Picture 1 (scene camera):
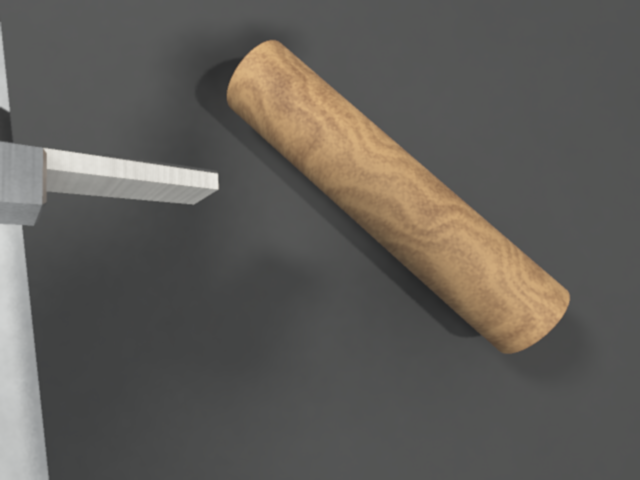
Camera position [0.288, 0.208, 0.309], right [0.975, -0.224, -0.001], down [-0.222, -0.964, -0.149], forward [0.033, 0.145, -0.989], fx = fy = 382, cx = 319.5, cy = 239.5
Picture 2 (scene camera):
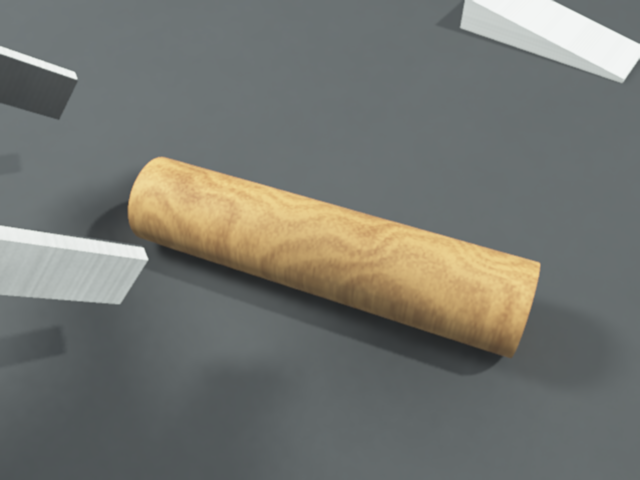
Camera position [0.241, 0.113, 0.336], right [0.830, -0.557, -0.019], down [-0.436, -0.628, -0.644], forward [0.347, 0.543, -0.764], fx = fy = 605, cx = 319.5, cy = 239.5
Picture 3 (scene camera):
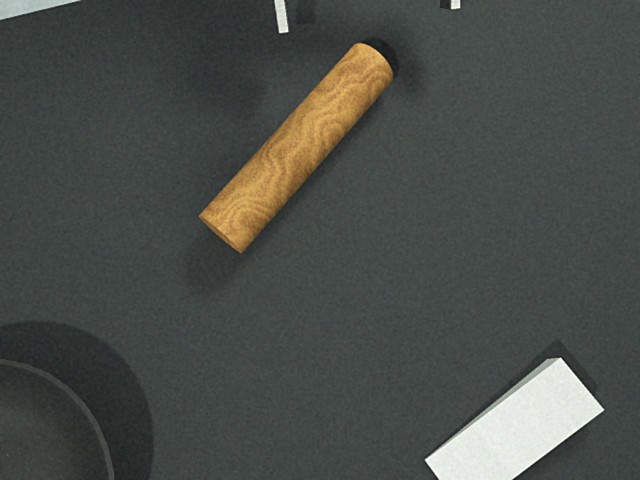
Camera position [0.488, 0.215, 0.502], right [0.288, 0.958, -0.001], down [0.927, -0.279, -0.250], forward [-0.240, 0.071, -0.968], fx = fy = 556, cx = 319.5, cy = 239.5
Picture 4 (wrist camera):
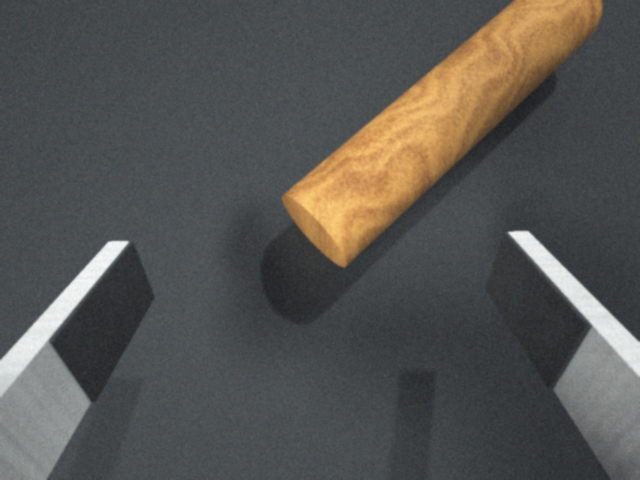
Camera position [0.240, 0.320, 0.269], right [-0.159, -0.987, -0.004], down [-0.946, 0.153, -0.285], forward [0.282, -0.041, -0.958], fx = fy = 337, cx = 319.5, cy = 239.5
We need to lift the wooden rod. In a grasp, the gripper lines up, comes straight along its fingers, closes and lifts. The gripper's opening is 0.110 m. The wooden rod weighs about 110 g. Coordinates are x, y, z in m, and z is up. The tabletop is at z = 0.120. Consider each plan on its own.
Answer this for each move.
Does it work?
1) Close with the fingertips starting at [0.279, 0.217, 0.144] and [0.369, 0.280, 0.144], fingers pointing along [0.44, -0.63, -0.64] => Yes
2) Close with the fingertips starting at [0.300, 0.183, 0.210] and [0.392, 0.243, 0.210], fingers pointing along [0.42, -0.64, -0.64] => No
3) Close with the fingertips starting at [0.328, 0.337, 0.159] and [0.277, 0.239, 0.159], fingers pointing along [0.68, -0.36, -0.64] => No
